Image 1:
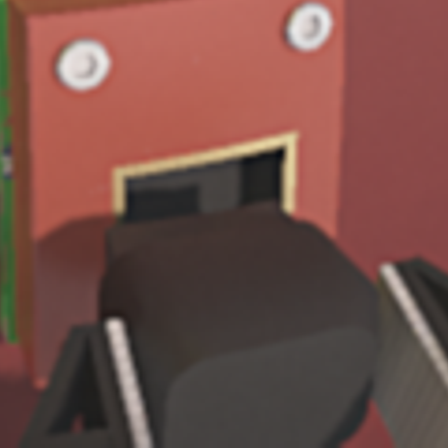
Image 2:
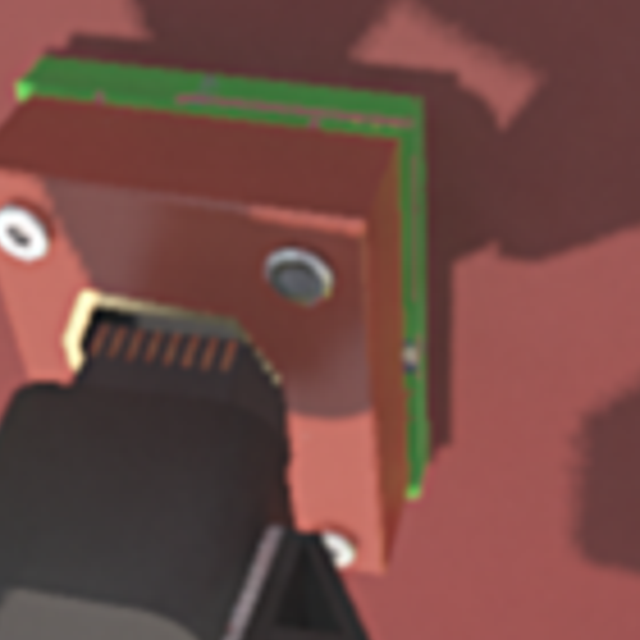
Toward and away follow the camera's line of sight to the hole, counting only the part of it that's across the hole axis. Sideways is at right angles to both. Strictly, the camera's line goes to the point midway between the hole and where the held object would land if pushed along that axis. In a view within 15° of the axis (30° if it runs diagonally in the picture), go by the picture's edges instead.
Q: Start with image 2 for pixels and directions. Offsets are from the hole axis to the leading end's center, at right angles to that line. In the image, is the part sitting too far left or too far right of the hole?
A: Right
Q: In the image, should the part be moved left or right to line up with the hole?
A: Left
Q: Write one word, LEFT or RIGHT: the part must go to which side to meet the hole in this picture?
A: LEFT
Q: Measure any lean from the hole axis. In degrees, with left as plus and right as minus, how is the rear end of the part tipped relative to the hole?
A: -5°
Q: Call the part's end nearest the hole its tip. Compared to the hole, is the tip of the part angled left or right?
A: Left.
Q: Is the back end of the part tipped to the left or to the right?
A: right
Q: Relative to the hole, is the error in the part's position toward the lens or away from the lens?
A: Toward the lens
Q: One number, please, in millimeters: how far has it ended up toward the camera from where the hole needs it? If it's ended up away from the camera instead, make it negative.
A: +4.9 mm
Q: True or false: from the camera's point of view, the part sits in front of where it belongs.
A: True
